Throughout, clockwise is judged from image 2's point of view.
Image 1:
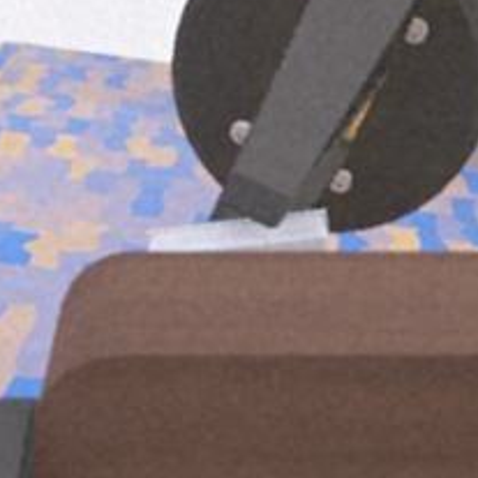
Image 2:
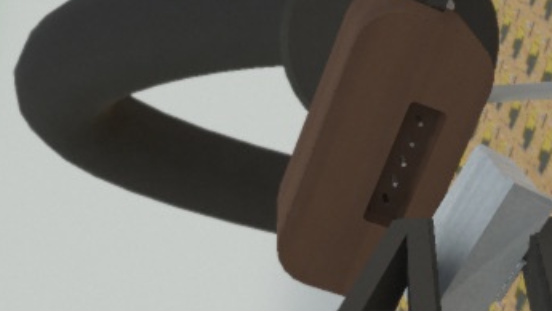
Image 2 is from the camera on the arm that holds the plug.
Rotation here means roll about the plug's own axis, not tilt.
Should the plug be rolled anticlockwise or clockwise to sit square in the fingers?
anticlockwise

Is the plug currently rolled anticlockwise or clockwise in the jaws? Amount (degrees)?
clockwise, 31 deg
